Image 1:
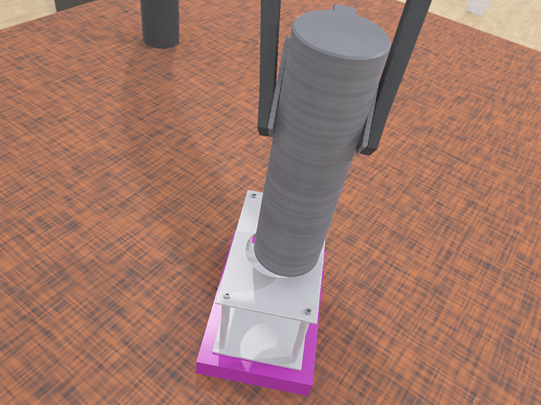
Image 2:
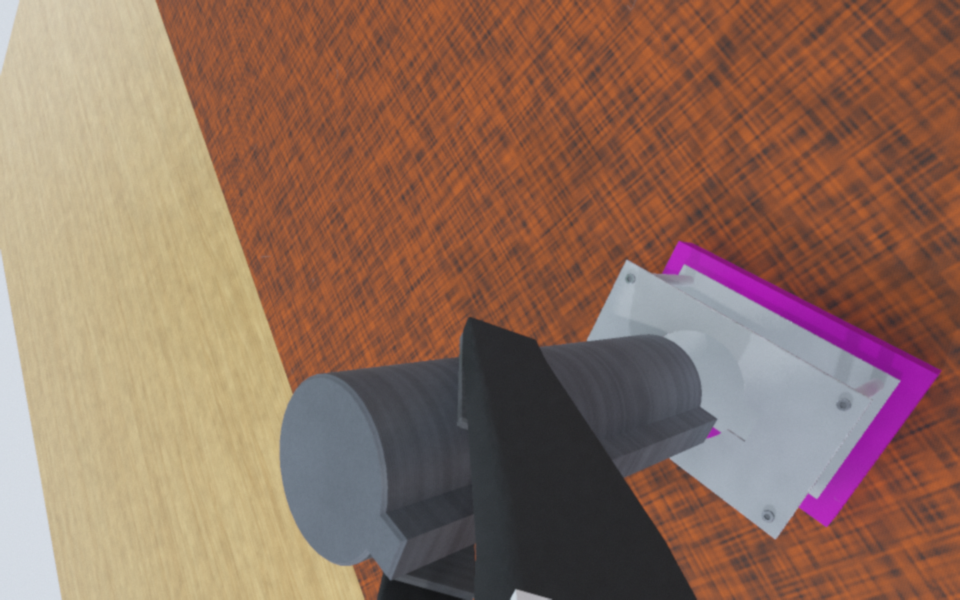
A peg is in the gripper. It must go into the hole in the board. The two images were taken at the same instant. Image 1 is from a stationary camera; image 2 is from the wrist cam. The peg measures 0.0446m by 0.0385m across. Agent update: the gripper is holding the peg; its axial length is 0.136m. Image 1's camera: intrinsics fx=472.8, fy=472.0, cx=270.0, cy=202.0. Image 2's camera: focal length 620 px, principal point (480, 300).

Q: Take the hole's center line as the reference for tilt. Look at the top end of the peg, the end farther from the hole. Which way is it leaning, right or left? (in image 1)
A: Right

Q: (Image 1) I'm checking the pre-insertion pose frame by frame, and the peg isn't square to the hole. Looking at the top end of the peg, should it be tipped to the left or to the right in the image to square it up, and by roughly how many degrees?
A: To the left, about 2°

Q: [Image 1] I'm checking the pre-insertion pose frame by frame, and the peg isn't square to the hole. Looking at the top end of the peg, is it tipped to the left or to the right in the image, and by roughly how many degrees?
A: To the right, about 2°

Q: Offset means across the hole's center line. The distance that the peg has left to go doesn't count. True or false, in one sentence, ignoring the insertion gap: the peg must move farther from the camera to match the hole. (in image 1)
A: True, it must move farther from the camera.

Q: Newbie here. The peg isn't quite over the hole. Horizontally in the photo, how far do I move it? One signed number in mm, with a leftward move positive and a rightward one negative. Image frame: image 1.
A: +4.8 mm

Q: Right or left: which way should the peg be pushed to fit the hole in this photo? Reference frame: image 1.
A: It should be pushed to the left.
